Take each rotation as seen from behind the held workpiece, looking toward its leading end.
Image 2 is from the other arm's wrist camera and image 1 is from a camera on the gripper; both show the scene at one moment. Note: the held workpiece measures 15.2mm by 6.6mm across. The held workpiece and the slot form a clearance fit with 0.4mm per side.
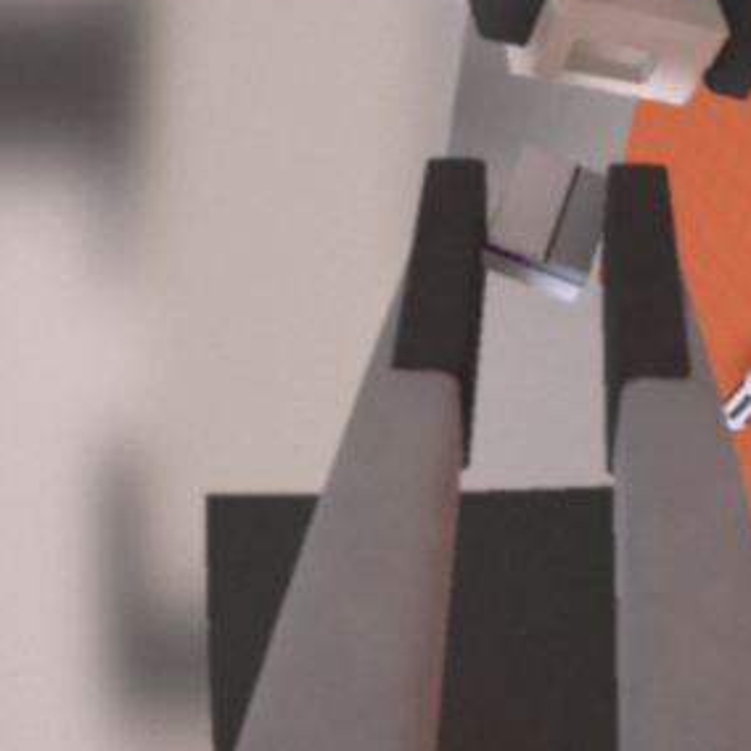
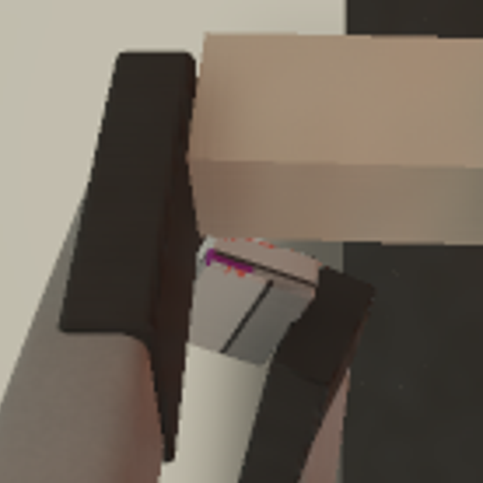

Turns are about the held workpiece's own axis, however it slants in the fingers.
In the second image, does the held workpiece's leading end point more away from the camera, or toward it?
Toward
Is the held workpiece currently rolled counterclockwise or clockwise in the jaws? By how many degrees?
Clockwise, 15°
